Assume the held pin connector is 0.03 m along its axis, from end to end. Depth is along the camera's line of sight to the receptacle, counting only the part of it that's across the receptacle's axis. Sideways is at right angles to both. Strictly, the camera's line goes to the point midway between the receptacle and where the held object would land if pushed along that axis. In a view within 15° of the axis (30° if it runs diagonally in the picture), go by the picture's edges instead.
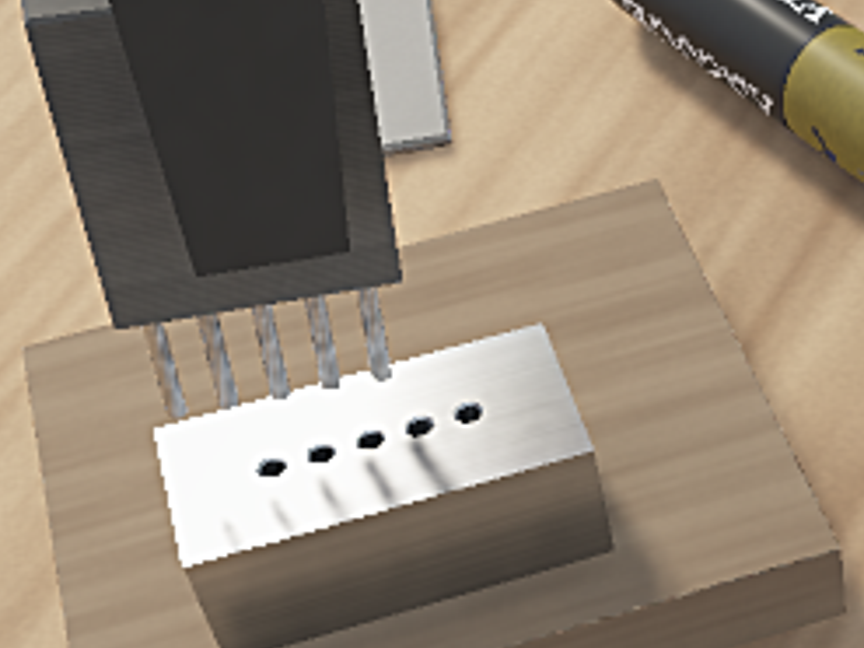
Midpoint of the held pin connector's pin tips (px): [280, 393]
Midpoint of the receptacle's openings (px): [370, 439]
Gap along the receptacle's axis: 3.3 mm
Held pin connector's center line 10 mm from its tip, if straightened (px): [237, 274]
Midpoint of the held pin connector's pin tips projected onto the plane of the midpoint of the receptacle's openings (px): [293, 429]
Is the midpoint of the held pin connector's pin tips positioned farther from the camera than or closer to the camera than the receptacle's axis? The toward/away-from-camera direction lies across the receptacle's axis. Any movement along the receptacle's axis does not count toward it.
Farther
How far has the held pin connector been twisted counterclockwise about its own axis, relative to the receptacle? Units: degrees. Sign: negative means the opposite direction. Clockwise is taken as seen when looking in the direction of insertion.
-1.3
